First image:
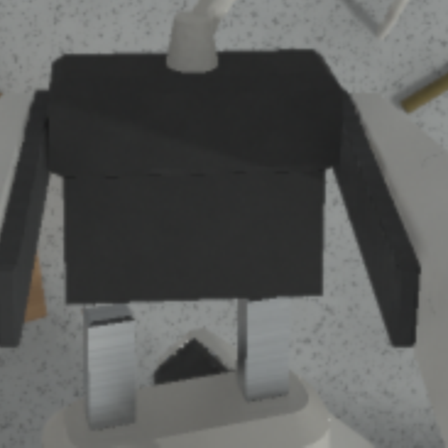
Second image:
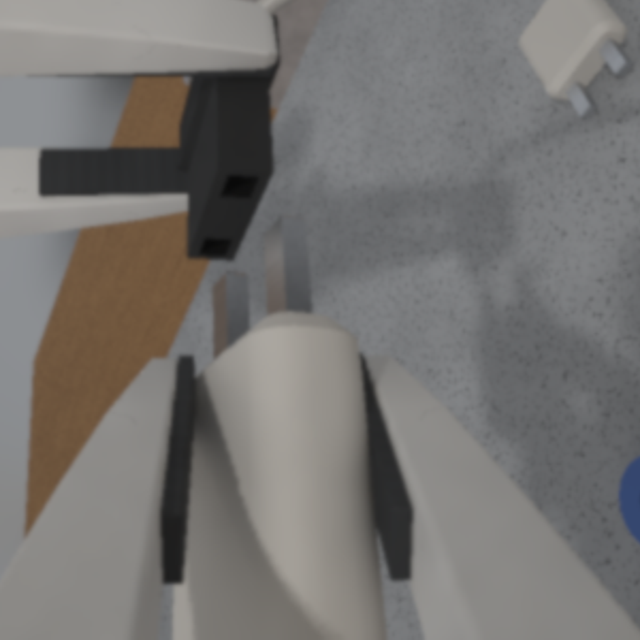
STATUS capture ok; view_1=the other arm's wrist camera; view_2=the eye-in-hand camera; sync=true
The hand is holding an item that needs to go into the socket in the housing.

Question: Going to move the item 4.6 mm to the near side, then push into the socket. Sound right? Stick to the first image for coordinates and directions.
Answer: No. Turn the item 11° counterclockwise, as seen from its tail end. Then make that move, and push it straight in.

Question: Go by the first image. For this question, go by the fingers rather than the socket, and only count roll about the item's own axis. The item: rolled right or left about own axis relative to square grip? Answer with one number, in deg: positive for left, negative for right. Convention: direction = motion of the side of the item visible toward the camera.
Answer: -22

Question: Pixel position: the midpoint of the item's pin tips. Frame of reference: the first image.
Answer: x=187, y=299

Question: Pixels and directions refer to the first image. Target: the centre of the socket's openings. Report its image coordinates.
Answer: x=191, y=281

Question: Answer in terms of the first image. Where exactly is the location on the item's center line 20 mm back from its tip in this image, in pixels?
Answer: x=187, y=431

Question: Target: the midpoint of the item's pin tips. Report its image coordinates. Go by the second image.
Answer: x=255, y=252

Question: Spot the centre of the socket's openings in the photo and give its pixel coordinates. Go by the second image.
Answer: x=226, y=219

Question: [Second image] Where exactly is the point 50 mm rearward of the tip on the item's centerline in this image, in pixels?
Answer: x=268, y=613

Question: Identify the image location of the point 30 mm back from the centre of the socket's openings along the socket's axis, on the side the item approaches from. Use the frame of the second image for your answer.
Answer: x=230, y=409

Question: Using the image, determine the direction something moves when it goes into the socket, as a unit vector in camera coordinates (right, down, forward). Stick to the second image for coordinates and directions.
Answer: [-0.02, -0.85, 0.53]

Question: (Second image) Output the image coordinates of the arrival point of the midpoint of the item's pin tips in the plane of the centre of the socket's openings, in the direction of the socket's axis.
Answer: x=254, y=221

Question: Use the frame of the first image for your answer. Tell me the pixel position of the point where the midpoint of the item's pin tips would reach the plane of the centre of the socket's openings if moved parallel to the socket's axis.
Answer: x=187, y=261
